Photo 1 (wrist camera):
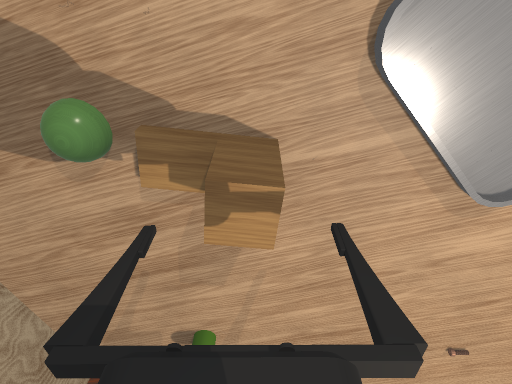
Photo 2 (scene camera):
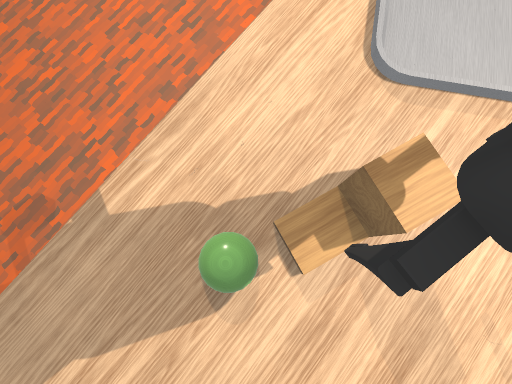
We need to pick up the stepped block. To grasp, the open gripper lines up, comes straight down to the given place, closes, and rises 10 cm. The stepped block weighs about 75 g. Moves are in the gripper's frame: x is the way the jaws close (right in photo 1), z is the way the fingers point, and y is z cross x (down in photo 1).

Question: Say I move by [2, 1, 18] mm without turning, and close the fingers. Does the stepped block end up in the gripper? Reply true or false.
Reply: true
